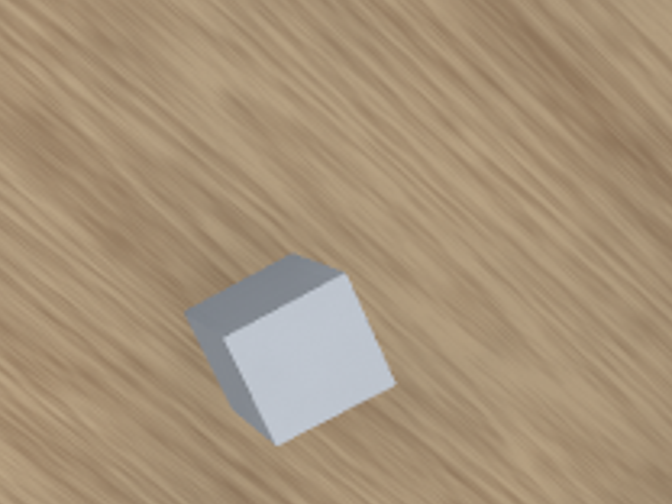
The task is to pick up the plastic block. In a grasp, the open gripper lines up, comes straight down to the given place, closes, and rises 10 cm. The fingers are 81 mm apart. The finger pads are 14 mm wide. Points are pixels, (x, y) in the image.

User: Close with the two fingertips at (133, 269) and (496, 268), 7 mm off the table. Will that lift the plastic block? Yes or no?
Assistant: No
